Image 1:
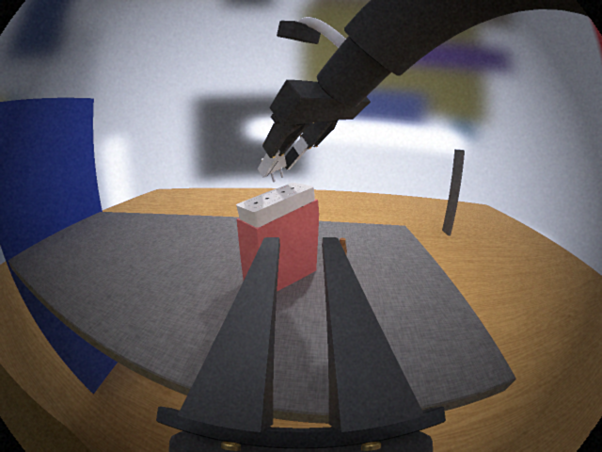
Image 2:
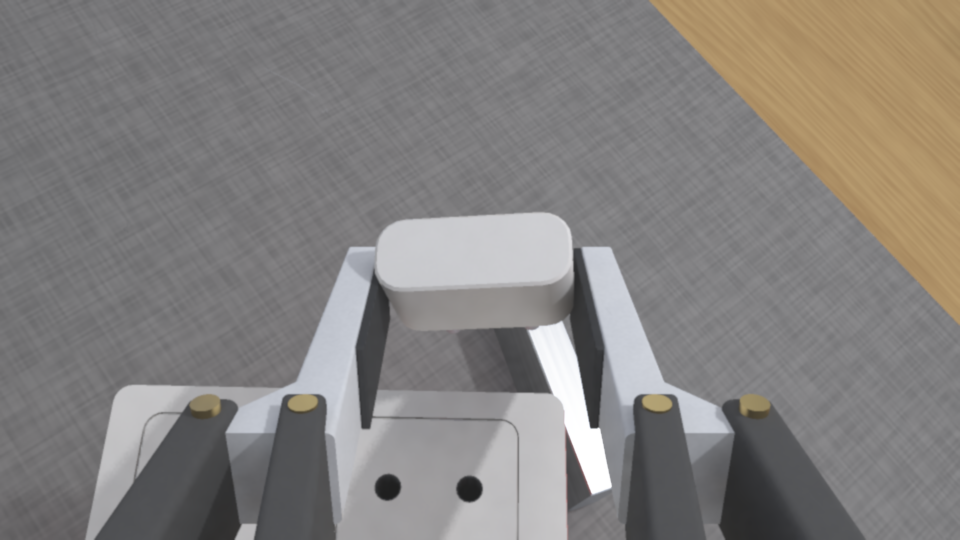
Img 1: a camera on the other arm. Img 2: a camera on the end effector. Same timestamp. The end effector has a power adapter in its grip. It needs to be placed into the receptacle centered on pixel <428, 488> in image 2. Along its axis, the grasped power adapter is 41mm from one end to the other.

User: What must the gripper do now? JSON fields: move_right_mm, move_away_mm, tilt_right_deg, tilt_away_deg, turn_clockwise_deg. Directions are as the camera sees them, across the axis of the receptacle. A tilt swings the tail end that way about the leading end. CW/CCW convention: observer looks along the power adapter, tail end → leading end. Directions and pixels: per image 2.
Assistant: {"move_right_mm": -17.8, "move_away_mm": -36.4, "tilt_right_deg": 7, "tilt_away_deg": 0, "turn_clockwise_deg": 1}
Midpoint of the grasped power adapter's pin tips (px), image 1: (278, 179)
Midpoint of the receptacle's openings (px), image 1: (287, 190)
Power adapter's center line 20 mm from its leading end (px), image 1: (275, 168)
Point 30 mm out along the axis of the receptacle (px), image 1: (285, 170)
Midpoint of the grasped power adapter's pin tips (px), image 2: (492, 324)
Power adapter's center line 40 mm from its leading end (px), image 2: (472, 253)
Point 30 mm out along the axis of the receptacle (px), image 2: (420, 459)
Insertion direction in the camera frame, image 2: [0.00, 0.42, 0.91]
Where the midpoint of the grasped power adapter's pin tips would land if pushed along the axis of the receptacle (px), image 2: (492, 336)
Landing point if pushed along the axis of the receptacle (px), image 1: (279, 184)
